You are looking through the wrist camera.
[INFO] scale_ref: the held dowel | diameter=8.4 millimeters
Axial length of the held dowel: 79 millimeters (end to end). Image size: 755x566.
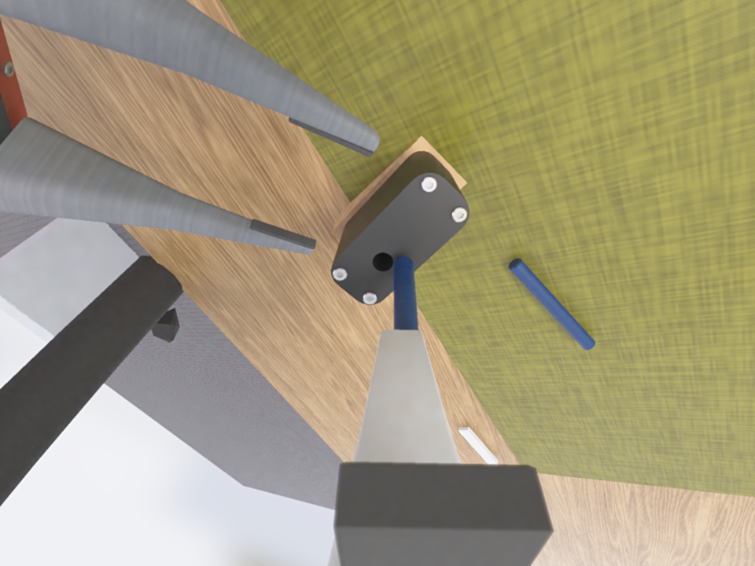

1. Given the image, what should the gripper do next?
Swing the held dowel's back end 7° towards the camera, pivoting on its tip. Move the held dowel 9 mm left. Then guide it straight in.
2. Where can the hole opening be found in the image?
(382, 262)
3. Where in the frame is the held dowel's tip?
(403, 264)
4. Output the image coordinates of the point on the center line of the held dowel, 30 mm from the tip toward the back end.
(405, 308)
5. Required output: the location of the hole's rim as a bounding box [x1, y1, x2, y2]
[372, 252, 393, 271]
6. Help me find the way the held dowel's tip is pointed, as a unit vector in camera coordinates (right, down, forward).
[0.03, -0.57, 0.82]
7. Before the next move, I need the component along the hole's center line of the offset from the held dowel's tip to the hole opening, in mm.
3 mm
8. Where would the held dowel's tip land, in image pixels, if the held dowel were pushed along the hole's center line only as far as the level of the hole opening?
(403, 261)
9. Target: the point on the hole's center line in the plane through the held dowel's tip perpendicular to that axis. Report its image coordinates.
(382, 265)
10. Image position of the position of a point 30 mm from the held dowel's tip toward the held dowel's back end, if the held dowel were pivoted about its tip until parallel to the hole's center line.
(405, 299)
